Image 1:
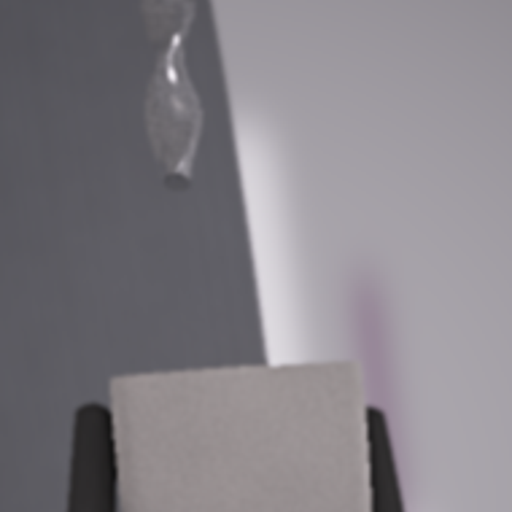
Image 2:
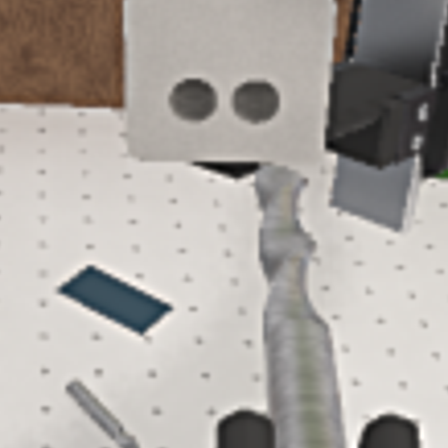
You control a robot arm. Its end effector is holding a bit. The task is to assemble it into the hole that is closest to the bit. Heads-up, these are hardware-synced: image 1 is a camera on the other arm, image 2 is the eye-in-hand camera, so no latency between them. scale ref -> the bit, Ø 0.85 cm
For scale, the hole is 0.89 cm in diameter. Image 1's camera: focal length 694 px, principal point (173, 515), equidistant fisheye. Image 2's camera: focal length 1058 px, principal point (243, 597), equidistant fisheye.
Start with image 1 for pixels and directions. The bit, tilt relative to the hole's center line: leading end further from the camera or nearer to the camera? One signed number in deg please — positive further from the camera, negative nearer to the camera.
-1

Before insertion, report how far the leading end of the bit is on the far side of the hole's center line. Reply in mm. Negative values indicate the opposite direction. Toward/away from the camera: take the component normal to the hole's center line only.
-3.2

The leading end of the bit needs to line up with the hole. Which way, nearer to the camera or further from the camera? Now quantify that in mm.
3.2 mm further

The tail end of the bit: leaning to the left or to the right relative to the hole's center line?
right

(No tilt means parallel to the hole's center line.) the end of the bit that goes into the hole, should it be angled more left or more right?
right
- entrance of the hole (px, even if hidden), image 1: (196, 376)
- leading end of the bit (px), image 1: (177, 182)
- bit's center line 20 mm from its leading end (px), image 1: (171, 67)
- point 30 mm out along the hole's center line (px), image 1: (177, 183)
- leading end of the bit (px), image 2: (281, 177)
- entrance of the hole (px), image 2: (255, 102)
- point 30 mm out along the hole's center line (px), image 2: (261, 177)
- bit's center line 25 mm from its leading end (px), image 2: (289, 253)
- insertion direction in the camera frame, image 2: [-0.02, -0.77, 0.64]
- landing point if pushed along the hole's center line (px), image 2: (273, 105)
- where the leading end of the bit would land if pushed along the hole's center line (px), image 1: (195, 375)
